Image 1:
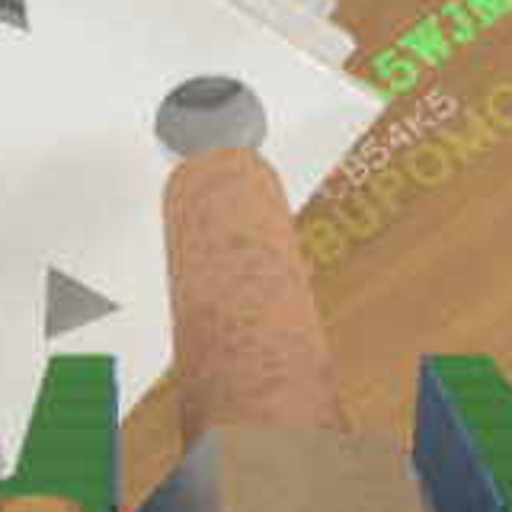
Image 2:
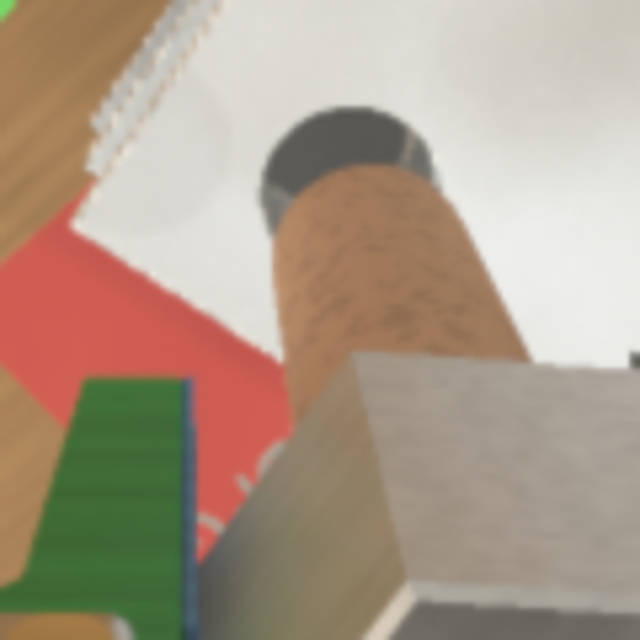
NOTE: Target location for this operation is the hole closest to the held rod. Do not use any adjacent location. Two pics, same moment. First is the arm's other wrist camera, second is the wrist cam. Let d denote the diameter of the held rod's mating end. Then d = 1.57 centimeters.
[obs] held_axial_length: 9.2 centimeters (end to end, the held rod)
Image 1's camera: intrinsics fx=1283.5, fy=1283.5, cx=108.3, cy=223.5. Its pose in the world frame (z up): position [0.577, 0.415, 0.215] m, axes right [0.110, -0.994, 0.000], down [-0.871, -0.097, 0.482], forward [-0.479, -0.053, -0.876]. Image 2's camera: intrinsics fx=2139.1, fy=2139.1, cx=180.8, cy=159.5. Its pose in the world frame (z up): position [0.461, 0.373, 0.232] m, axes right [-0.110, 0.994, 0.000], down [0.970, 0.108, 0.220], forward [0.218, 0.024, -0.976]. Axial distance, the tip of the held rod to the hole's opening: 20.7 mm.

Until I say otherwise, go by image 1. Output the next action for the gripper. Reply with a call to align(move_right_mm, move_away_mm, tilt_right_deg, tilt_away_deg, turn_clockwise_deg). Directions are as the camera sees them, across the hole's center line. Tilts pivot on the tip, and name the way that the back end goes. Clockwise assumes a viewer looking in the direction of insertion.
align(-0.1, 0.0, 0, 0, 0)
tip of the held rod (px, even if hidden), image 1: (222, 194)
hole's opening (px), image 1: (210, 127)
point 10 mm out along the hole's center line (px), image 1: (215, 158)
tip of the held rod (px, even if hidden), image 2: (369, 257)
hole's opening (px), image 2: (350, 195)
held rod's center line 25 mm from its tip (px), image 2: (400, 356)
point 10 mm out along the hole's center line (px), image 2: (359, 223)
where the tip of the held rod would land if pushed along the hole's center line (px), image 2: (349, 195)
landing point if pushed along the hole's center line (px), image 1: (210, 127)
